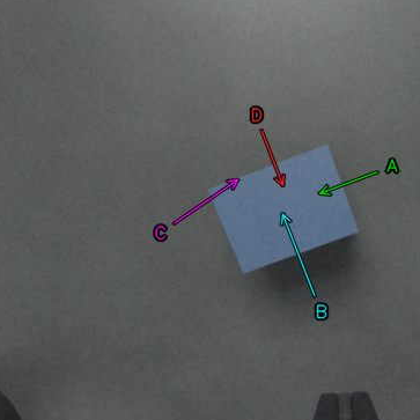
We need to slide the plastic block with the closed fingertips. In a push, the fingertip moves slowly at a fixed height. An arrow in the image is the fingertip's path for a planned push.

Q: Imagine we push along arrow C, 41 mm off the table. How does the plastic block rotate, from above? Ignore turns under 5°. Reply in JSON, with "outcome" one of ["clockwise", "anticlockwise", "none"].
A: {"outcome": "clockwise"}
